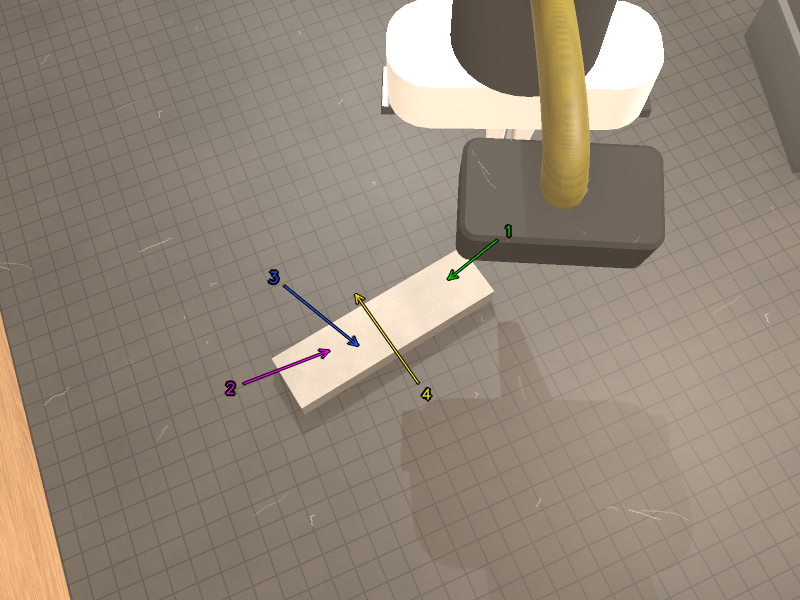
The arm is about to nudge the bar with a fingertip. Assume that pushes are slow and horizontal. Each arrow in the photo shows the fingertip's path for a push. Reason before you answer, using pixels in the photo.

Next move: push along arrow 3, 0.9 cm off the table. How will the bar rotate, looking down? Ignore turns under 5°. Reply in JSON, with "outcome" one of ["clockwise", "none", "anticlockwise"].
Center of mass: (385, 328)
Path: (284, 286) to (357, 345)
Looking along the push, its line passes 1.9 cm right of the center of mass.
Pushing on the right turns it counterclockwise.
Answer: {"outcome": "anticlockwise"}
